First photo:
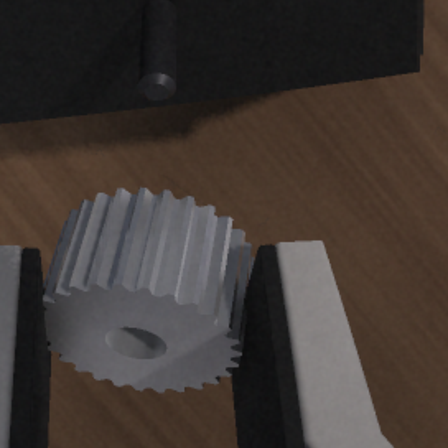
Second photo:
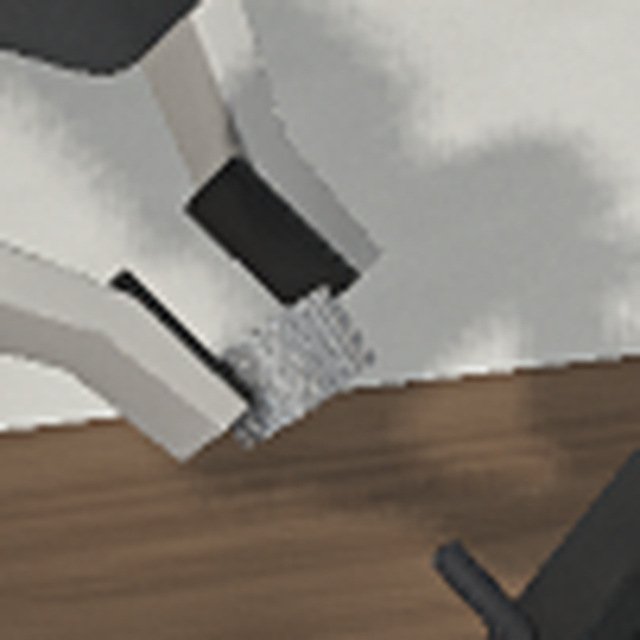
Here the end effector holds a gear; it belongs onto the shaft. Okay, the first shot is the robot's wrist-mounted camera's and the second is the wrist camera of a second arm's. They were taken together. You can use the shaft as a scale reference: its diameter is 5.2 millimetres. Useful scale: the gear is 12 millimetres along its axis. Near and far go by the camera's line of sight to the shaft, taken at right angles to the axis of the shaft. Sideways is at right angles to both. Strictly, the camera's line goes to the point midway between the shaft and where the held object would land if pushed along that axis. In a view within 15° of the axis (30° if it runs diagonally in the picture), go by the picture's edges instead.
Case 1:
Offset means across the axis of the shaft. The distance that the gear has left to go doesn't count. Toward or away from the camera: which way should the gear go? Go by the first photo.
Away from the camera
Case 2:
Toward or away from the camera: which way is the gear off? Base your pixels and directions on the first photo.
Toward the camera
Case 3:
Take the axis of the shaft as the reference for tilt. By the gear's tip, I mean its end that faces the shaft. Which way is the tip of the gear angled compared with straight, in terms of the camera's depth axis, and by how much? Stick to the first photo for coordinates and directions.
Away from the camera, 2°
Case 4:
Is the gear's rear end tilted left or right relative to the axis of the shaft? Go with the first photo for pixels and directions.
Left
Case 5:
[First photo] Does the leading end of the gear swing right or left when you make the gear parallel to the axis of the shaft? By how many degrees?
Left, 8°
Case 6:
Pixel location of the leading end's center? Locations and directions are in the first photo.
(157, 251)
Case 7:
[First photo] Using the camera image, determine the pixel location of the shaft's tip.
(156, 92)
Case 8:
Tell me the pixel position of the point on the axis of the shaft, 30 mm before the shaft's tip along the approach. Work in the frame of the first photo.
(148, 285)
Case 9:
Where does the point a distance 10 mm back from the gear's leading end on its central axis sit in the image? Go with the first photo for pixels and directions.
(139, 328)
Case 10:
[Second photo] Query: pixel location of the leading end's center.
(309, 403)
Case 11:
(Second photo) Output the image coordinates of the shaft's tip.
(441, 549)
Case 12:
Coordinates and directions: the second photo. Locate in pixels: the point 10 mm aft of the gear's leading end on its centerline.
(268, 340)
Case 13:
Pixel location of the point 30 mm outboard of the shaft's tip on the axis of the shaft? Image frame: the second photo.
(292, 384)
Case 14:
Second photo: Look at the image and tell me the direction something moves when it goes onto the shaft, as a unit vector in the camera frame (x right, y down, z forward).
[0.63, 0.74, 0.22]
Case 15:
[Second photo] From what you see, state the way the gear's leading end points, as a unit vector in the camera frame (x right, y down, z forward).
[0.53, 0.83, 0.17]
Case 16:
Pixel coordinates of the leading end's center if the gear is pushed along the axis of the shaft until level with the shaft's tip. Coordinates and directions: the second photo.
(443, 551)
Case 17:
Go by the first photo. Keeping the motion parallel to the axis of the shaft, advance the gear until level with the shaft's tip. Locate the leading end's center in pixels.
(163, 81)
